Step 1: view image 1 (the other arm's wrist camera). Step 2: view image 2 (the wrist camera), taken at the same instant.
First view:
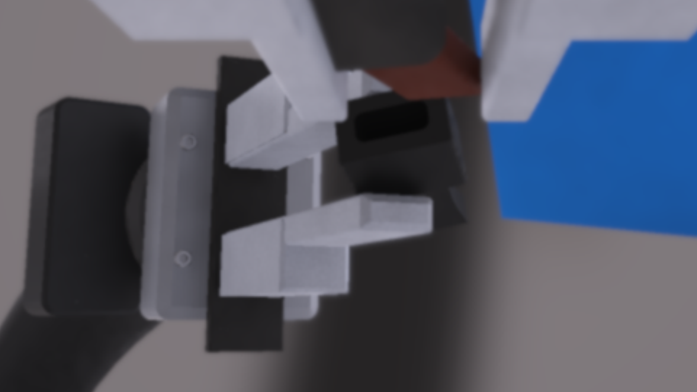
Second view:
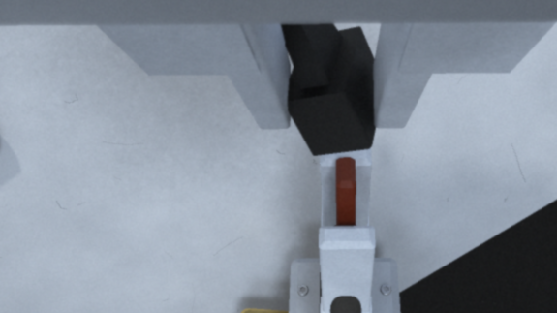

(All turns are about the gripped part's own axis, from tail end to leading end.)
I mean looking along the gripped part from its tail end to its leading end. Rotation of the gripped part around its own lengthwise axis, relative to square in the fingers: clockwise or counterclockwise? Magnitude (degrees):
12 degrees clockwise

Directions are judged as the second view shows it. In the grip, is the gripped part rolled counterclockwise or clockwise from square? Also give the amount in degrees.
12 degrees clockwise

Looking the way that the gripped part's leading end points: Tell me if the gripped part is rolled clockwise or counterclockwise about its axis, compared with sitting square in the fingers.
clockwise

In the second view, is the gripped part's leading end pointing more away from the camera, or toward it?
away

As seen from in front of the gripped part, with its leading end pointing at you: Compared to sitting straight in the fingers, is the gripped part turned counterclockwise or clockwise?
counterclockwise
